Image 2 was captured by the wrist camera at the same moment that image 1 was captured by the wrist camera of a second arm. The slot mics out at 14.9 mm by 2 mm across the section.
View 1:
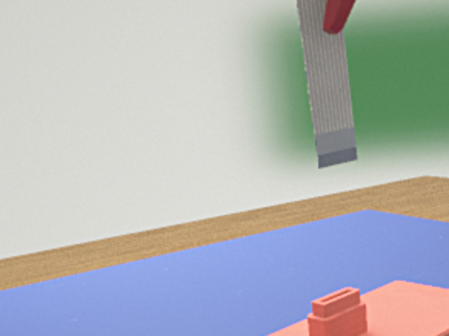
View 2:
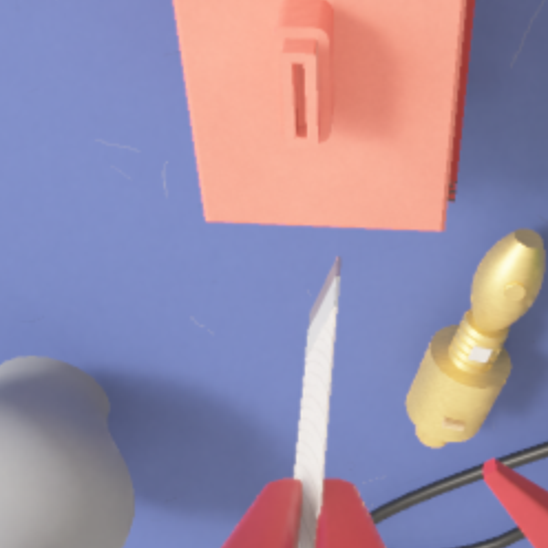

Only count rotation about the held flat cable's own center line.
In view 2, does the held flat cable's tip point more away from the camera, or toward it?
away
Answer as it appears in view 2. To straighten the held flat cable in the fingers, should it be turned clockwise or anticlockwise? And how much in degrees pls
20.6° anticlockwise
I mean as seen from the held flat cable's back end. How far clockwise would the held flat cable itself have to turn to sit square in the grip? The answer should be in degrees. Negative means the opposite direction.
-20.6
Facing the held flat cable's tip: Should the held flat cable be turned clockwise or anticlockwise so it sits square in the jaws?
clockwise
